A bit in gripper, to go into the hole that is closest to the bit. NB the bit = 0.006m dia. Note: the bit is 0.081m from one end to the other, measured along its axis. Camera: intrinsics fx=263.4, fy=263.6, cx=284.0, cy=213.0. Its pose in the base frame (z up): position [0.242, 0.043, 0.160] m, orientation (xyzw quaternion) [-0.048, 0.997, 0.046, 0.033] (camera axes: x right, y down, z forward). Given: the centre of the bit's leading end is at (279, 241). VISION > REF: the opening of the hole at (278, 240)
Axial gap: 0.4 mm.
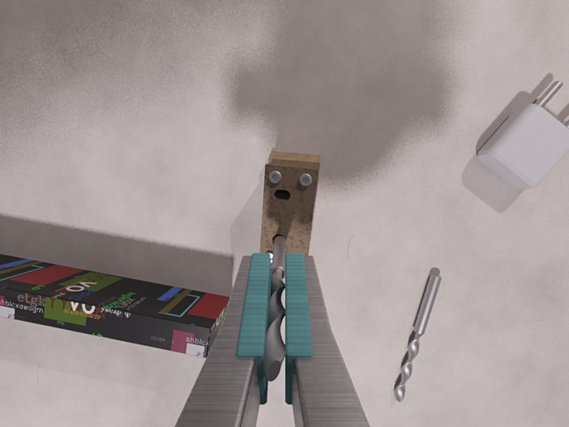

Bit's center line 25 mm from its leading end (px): (278, 261)
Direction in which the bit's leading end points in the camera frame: [0.00, -0.25, 0.97]
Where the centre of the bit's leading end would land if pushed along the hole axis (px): (280, 240)
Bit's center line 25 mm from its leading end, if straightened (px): (274, 261)

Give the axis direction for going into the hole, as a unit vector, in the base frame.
[0.00, -0.16, -0.99]

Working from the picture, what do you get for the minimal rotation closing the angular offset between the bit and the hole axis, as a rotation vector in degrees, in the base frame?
[0, 5, -1]

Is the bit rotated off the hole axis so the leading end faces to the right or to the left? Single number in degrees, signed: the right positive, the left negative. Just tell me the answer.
-5

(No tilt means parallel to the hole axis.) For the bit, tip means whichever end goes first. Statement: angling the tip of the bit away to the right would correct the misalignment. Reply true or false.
true

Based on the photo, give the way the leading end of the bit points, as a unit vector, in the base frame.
[0.08, -0.15, -0.98]
